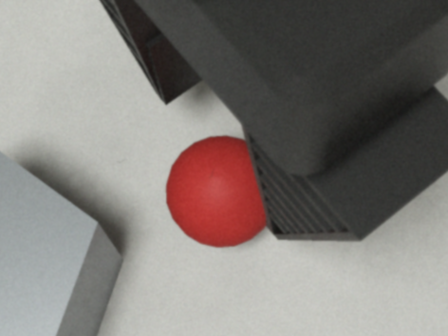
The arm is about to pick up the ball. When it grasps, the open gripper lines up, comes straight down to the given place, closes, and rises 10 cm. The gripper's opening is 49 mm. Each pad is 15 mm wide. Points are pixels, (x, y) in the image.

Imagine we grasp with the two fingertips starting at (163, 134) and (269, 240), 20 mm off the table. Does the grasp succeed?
Yes
